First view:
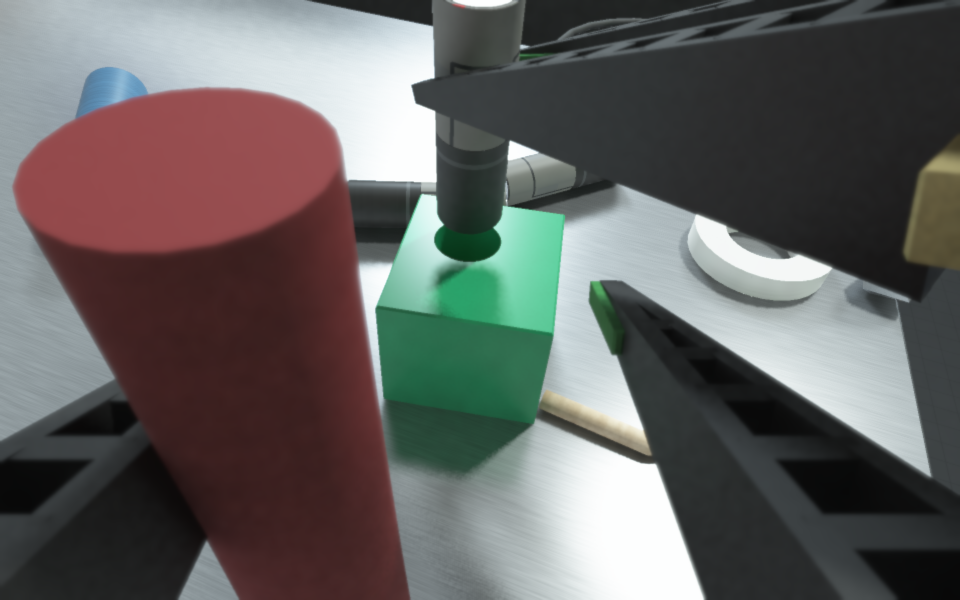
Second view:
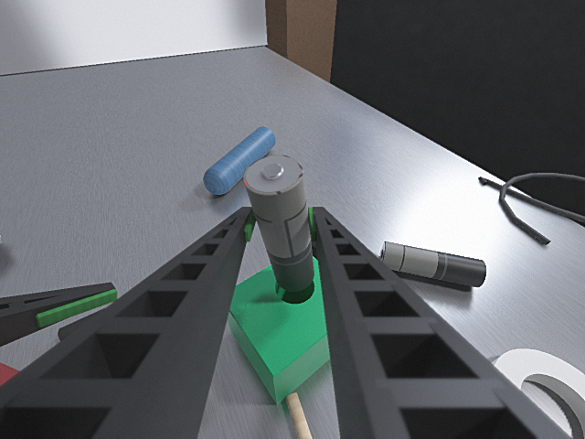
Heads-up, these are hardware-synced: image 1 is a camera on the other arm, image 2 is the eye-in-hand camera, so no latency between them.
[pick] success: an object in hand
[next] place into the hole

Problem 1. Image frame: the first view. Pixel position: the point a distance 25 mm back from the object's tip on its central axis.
(472, 147)
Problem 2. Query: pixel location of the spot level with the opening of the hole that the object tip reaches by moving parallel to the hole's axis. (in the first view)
(467, 239)
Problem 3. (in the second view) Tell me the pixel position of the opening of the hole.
(294, 286)
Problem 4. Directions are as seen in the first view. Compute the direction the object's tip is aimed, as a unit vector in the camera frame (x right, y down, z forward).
[-0.05, 0.58, 0.81]
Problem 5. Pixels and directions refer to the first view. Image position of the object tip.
(469, 210)
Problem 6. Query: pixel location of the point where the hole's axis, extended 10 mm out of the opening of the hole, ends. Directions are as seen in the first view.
(469, 215)
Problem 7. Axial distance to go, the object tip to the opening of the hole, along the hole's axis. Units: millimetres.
11.8 mm
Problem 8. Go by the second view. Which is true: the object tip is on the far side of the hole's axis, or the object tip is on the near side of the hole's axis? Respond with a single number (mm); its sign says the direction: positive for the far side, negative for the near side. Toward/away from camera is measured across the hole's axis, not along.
-0.1
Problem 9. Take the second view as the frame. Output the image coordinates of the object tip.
(294, 273)
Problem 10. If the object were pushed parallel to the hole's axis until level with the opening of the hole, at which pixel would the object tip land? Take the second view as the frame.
(294, 286)
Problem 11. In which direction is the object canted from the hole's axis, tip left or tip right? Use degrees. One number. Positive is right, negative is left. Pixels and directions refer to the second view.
6
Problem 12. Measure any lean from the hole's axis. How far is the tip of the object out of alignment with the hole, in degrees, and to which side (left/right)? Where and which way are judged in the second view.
6 degrees, right
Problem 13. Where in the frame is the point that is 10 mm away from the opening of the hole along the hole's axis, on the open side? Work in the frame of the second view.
(294, 275)
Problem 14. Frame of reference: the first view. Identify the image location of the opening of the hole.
(467, 239)
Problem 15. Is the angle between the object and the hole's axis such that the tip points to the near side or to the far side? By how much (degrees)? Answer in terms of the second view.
6° to the far side
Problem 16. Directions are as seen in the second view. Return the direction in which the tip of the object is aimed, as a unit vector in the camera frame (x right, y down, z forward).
[0.11, 0.64, 0.76]
